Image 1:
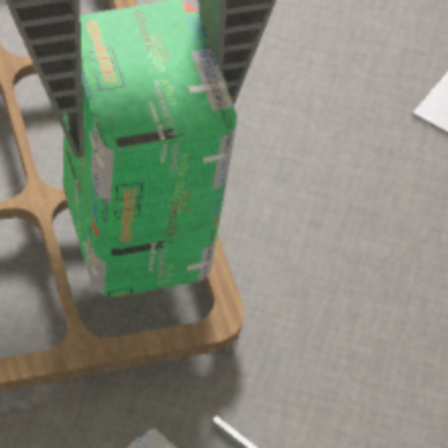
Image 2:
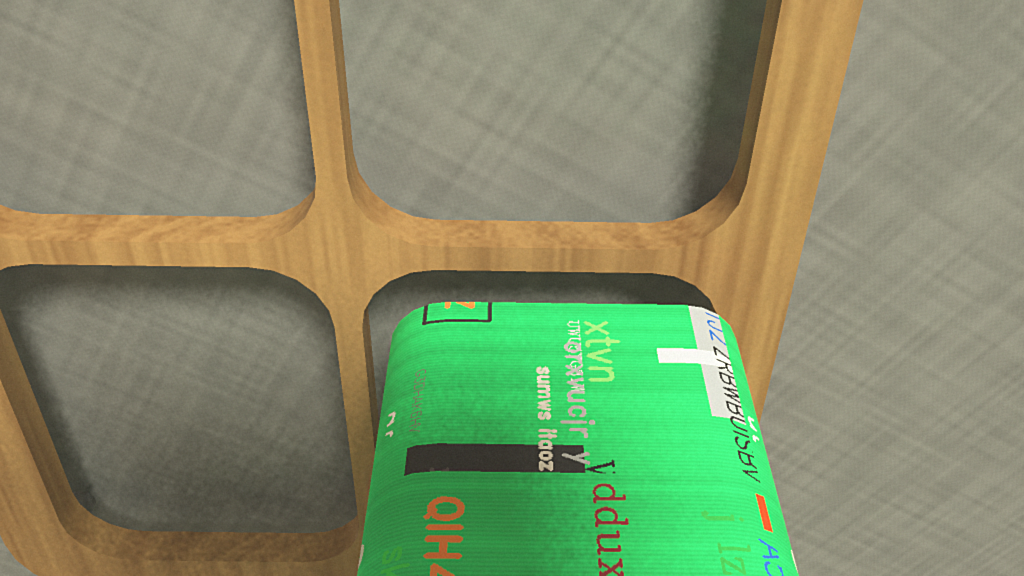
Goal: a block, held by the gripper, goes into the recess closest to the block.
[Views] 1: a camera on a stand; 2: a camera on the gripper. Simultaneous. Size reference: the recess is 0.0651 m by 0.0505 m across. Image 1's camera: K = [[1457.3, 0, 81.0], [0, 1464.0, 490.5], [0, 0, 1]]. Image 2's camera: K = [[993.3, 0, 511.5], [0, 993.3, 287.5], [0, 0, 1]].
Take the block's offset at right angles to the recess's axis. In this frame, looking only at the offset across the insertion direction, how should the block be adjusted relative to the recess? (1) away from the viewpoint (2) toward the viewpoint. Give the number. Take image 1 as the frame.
2

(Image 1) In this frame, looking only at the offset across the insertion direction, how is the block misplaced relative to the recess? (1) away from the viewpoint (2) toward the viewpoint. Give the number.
1

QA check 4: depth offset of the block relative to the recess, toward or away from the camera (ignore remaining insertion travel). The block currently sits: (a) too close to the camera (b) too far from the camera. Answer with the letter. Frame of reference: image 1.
b
